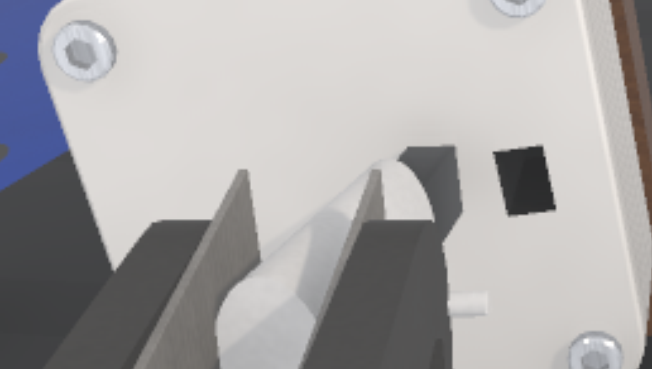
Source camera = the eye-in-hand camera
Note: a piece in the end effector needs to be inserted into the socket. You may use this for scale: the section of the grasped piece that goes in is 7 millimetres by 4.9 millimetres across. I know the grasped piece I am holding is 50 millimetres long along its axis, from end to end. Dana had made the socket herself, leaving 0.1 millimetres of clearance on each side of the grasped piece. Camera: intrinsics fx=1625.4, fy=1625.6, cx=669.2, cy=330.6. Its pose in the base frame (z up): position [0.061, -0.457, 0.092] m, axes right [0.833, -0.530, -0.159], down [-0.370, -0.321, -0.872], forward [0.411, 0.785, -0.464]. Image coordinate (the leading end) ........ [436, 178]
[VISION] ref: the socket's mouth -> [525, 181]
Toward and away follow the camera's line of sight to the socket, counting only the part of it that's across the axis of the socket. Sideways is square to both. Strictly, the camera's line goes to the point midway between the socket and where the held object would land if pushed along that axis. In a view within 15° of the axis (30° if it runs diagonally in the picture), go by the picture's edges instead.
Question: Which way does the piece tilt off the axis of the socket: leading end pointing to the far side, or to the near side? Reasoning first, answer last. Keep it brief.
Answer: Leading end at [436, 178]
30 mm back along its center line: [353, 288]
If it were straight, that would be at [379, 317]
The difference has a component of 18.0 px to the near side
At about 10.31 px/mm, that's 18.0 / 10.31 = 1.7 mm
Its tail end leans asin(1.7 / 30) = 3° that way, so its leading end points to the far side
Answer: Far side
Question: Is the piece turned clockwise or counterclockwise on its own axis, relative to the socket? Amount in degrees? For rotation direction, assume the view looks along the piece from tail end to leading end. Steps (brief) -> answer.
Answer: Across its leading end, its midline runs from [412, 179] to [460, 177]
Matched to the socket, that would run from [413, 181] to [459, 175]
So it's rolled about 5° clockwise
Answer: 5° clockwise
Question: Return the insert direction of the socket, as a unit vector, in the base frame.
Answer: [0.57, 0.82, 0.00]
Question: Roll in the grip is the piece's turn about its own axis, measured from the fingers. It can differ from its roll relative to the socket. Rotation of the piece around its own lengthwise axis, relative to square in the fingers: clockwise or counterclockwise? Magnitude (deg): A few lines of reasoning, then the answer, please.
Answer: Across its leading end, its midline runs from [412, 179] to [460, 177]
Square in the fingers, that would run from [412, 177] to [460, 179]
So it's rolled about 4° counterclockwise
Answer: 4° counterclockwise
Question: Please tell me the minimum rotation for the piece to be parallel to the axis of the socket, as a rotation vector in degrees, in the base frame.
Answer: [5, -3, 3]
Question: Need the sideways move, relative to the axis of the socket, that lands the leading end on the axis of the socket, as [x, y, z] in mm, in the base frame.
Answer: [7.2, -4.9, -1.8]
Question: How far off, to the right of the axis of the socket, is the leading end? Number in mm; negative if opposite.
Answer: -8.5
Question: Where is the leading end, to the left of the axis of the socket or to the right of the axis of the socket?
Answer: Left
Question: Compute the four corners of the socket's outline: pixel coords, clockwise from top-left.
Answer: [493, 151], [542, 145], [556, 210], [507, 216]
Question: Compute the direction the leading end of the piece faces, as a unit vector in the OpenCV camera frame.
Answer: [0.10, -0.39, 0.91]
